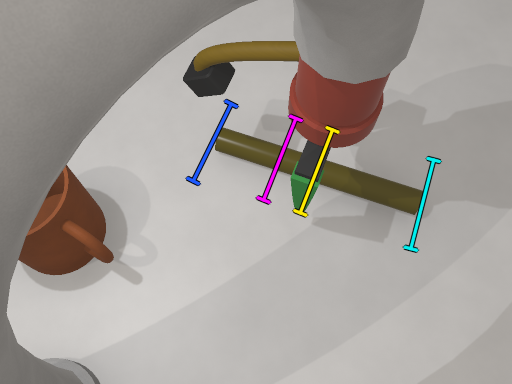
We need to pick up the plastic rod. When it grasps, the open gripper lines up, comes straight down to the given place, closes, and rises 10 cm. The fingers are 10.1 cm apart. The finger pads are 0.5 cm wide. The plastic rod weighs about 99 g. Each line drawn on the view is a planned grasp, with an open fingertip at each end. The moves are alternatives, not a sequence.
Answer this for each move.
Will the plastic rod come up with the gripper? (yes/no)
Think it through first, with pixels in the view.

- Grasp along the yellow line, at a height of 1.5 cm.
Open fingertips: [300, 212] and [332, 129]
Way in: clear.
The fingers overlap it by 1.1 cm from their tips.
Width at the pads: 2.5 cm
Once gripped, the pads press on it about 10° from head-on.
Weight: about 99 g
Center of mass: [316, 170], 0.2 cm horizontally from the middle of where it's gripped
The pads can hold that.
Answer: yes

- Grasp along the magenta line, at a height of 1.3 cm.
Open fingertips: [263, 199] and [295, 118]
Way in: clear.
The fingers overlap it by 1.3 cm from their tips.
Width at the pads: 2.5 cm
Once gripped, the pads press on it about 5° from head-on.
Weight: about 99 g
Center of mass: [316, 170], 3.9 cm horizontally from the middle of where it's gripped
The pads can hold that.
Answer: yes
